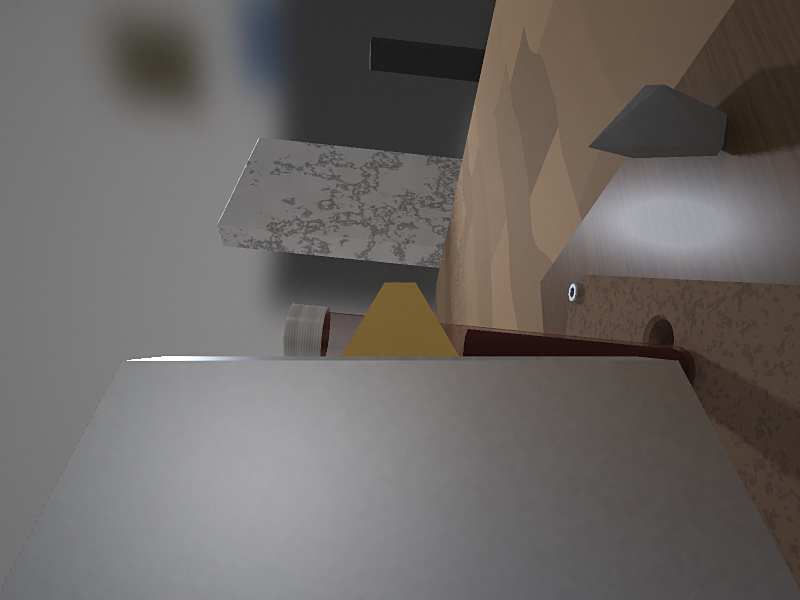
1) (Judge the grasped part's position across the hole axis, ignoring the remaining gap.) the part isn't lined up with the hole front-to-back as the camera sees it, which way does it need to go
back, away from the camera
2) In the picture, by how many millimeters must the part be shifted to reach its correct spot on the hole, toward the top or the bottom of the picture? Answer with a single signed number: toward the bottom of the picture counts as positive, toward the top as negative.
-5.0 mm
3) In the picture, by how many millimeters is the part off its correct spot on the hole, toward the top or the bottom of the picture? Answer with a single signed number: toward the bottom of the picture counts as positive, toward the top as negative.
+5.0 mm
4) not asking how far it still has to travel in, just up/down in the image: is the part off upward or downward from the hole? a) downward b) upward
a
